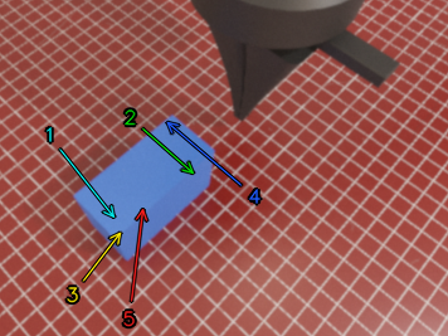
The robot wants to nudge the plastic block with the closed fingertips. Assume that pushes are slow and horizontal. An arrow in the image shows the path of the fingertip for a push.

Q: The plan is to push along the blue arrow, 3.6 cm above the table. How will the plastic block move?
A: It slides, and turns counterclockwise by about 40° (seen from above).
